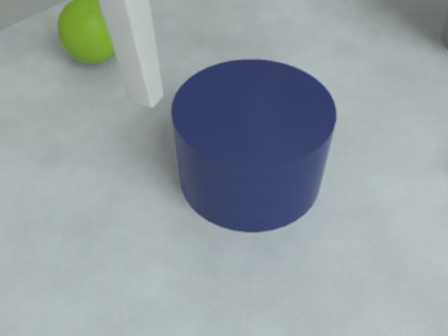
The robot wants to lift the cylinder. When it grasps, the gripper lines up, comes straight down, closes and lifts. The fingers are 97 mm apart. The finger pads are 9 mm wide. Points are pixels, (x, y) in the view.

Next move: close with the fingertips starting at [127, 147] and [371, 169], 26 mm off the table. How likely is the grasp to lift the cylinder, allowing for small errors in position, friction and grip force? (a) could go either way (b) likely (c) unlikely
a
